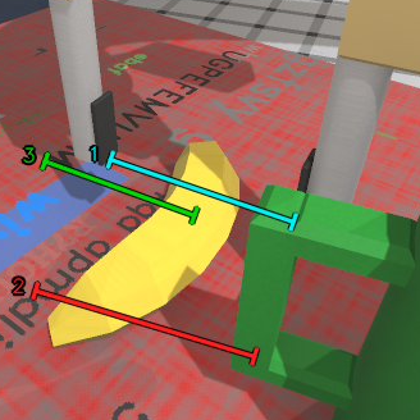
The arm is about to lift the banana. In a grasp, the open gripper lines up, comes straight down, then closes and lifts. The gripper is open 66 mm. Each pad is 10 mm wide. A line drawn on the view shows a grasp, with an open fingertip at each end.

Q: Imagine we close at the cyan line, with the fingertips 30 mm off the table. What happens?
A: The fingers miss it, and close on air.
